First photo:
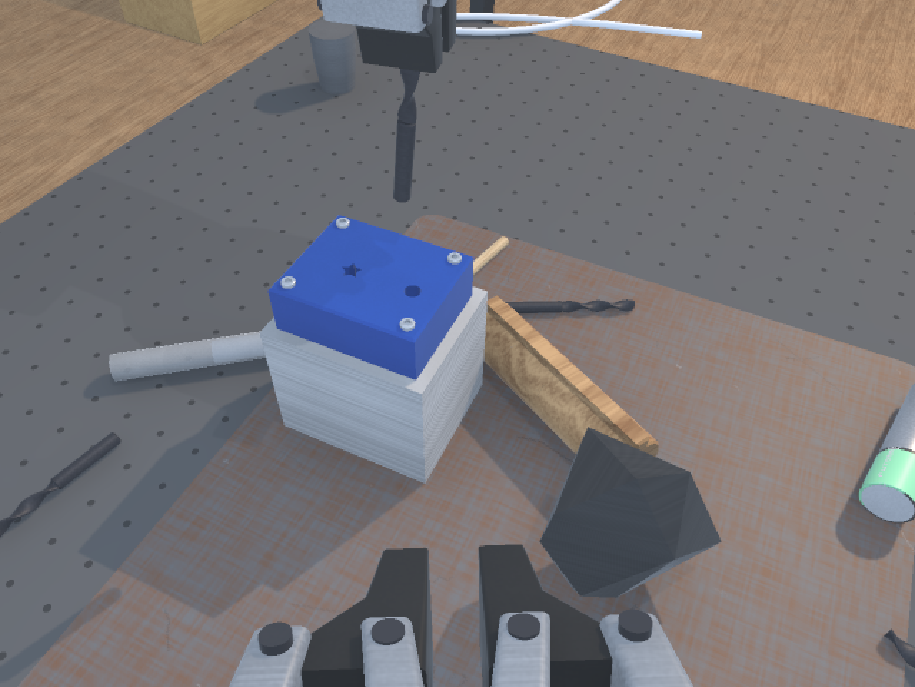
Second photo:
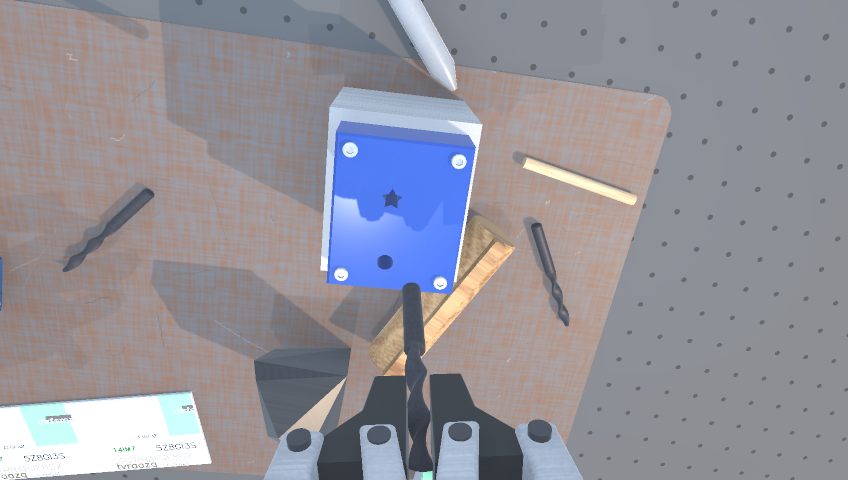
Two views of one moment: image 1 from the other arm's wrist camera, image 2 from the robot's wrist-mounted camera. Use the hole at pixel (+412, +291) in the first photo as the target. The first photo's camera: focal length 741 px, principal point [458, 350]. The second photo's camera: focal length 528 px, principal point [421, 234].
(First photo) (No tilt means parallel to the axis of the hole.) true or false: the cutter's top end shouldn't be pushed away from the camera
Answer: false
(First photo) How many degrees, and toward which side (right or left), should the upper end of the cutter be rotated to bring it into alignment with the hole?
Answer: 5° to the left
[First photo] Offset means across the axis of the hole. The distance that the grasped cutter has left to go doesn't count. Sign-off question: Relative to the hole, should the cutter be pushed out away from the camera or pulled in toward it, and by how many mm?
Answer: In toward the camera, 10.9 mm
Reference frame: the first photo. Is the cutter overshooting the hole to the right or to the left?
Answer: left
